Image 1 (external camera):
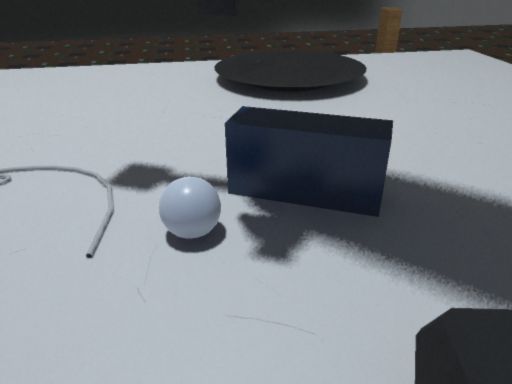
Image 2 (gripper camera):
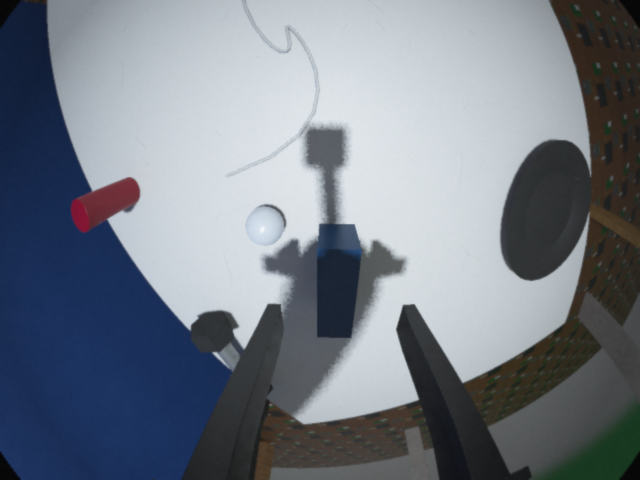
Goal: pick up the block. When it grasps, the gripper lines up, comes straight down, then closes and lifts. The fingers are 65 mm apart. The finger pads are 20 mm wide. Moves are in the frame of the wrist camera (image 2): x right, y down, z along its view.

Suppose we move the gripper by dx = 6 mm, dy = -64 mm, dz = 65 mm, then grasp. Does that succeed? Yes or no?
No
